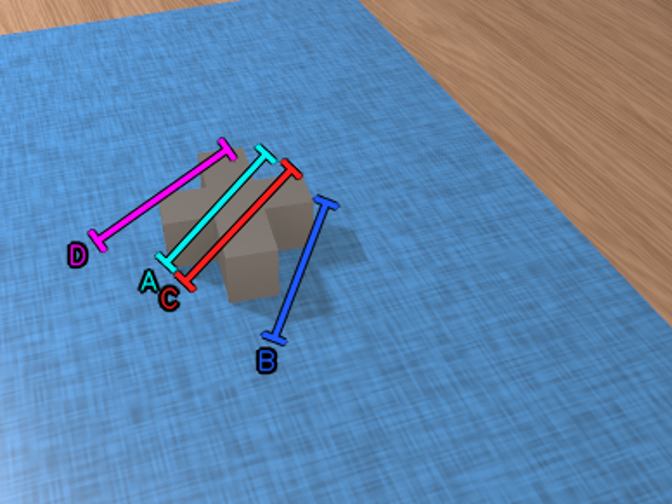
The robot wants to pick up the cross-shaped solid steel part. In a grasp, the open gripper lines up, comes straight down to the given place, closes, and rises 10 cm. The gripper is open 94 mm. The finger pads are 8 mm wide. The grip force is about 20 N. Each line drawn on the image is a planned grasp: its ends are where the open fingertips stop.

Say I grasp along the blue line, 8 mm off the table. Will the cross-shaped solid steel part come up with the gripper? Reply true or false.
false
